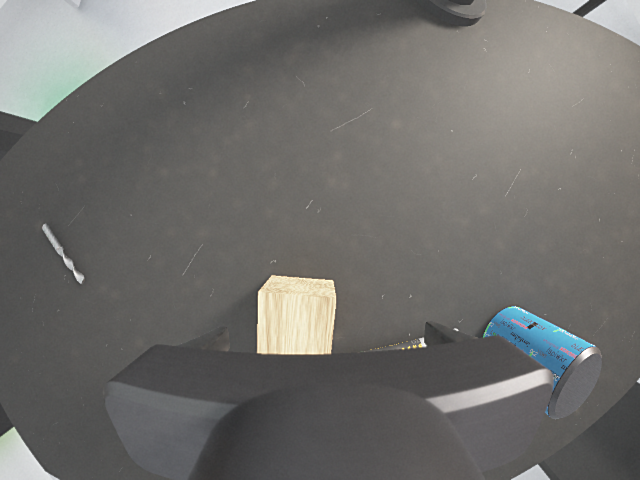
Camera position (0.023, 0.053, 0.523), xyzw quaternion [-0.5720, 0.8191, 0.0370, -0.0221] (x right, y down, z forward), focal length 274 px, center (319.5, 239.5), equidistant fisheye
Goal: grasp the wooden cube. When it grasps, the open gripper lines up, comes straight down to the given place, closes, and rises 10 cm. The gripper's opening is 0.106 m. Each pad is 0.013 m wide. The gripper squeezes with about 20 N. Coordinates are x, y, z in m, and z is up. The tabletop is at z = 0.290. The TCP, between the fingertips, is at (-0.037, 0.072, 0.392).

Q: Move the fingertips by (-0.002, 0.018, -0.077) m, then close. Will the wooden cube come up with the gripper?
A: Yes

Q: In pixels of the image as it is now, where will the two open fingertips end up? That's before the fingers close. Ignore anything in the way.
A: (240, 305) and (370, 303)

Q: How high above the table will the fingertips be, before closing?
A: 0.025 m

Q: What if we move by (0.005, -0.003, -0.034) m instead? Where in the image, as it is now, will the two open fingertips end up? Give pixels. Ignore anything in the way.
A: (245, 307) and (408, 303)

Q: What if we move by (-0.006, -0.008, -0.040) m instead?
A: (261, 317) and (417, 312)

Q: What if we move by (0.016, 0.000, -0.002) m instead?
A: (219, 309) and (417, 305)

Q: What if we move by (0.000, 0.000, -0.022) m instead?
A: (240, 322) and (412, 318)

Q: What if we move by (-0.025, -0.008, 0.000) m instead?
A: (261, 371) and (445, 361)

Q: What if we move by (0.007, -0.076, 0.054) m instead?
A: (384, 321) and (594, 288)

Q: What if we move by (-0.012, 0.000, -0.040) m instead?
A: (254, 327) and (408, 323)

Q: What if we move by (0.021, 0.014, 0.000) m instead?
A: (192, 309) and (390, 308)
